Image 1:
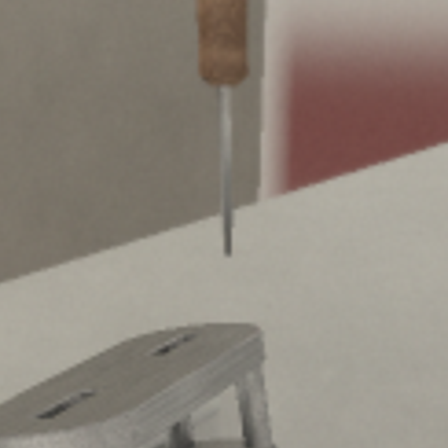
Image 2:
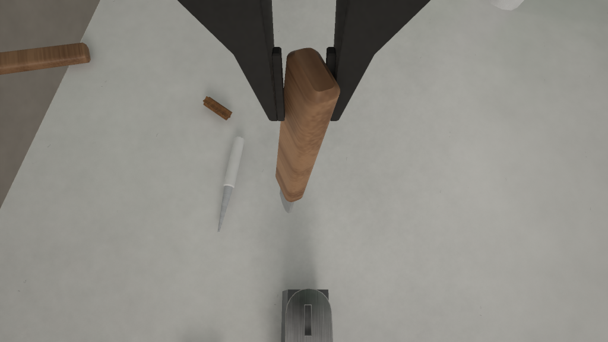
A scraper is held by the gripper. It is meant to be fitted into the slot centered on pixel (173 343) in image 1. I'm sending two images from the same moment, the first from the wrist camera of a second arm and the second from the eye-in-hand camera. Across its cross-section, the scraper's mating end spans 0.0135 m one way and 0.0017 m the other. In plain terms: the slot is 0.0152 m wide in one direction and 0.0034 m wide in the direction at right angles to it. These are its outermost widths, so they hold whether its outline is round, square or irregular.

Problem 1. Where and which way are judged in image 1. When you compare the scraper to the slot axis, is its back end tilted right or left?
Right

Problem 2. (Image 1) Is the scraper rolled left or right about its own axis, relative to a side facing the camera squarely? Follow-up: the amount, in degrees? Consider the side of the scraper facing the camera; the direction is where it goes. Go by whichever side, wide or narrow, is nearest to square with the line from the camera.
Hard to tell from this view: probably between 4° left and 24° right. A closer look or another angle would help.

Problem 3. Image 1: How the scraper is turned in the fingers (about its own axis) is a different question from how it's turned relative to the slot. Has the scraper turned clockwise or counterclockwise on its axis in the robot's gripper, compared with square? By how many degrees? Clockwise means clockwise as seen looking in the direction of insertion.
25° counterclockwise

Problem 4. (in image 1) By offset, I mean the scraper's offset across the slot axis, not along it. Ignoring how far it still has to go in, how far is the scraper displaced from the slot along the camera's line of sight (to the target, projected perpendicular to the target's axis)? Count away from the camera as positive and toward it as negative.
+64 mm

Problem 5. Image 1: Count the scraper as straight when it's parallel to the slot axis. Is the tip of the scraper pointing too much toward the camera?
No

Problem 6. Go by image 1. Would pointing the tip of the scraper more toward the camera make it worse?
No

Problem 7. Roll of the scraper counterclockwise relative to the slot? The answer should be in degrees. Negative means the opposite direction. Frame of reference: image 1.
25
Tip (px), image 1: (227, 255)
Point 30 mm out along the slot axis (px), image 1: (146, 165)
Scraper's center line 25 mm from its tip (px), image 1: (224, 137)
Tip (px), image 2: (284, 206)
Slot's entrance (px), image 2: (308, 320)
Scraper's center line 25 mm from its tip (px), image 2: (287, 193)
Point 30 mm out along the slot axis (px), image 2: (308, 323)
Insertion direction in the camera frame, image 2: [0.00, 0.40, 0.92]
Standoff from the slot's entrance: 6 mm
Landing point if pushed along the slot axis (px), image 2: (285, 209)
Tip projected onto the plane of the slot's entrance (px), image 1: (231, 282)
